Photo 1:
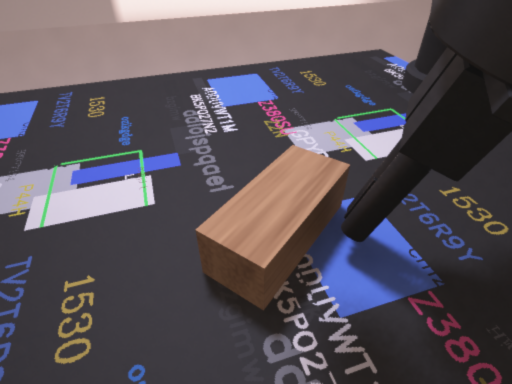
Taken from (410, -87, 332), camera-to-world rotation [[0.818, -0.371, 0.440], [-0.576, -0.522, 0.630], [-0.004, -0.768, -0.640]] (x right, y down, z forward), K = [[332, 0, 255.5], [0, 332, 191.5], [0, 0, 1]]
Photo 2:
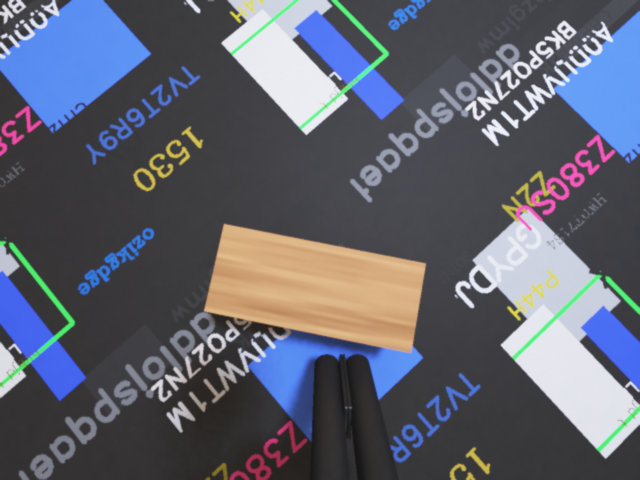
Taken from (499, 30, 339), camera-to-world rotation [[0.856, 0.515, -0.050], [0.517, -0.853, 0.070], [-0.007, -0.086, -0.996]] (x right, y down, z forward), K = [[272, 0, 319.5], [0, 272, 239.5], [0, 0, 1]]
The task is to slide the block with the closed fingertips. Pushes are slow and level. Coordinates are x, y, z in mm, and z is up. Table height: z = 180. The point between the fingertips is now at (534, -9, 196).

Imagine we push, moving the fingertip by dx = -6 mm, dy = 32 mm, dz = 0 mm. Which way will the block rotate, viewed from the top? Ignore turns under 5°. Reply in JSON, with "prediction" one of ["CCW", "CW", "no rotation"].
{"prediction": "CCW"}

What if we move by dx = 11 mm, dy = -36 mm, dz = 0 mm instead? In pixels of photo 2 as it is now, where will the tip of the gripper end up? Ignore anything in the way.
(323, 442)

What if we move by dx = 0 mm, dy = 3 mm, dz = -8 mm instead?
(343, 356)
